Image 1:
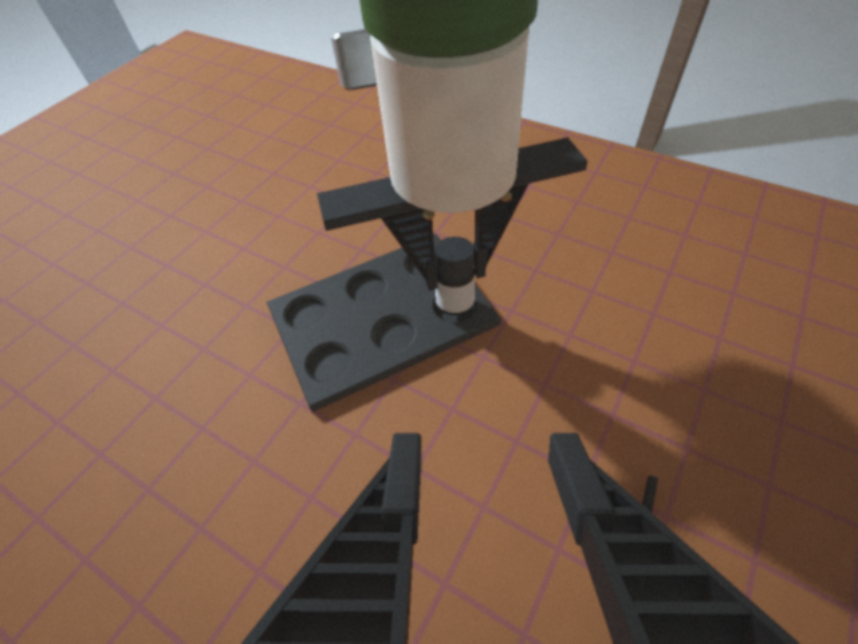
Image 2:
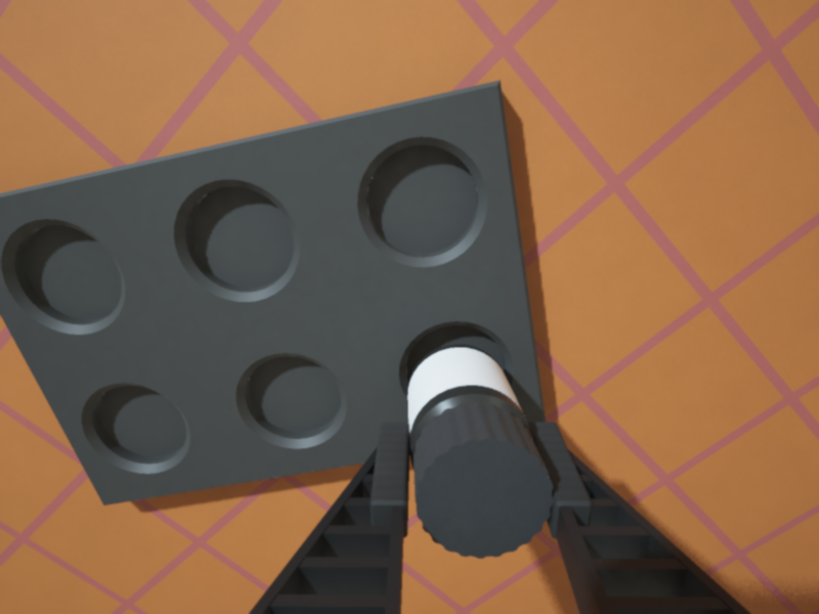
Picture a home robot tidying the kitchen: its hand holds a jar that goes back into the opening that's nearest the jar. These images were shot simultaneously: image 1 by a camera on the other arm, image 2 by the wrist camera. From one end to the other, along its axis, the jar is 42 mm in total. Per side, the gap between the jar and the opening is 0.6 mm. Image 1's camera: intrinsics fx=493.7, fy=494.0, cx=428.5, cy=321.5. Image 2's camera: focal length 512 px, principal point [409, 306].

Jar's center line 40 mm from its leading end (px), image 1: [454, 250]
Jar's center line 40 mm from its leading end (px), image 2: [482, 494]
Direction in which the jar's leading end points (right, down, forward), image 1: [0.05, 0.68, 0.73]
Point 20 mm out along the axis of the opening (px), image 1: [454, 283]
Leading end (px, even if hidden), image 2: [456, 386]
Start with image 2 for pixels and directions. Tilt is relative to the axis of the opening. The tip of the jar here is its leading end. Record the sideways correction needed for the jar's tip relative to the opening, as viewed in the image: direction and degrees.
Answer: Right, 3°
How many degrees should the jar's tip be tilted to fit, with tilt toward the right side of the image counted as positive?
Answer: 3°
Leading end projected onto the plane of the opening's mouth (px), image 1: [455, 307]
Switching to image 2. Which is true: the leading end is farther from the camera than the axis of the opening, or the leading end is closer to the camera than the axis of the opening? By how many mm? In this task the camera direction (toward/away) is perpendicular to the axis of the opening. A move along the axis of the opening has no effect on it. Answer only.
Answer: Farther, 1.6 mm
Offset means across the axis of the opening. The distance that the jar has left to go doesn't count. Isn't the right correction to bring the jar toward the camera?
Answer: Yes
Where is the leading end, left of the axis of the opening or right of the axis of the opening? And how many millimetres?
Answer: Left, 0.4 mm
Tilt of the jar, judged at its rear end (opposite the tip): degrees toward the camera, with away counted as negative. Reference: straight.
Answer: 6°
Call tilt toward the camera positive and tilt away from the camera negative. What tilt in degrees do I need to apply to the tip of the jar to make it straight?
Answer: +6°
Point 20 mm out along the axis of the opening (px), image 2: [462, 423]
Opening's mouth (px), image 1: [454, 305]
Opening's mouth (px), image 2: [456, 373]
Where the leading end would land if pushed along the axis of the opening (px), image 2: [455, 380]
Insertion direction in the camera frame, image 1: [0.05, 0.59, 0.81]
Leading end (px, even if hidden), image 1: [455, 304]
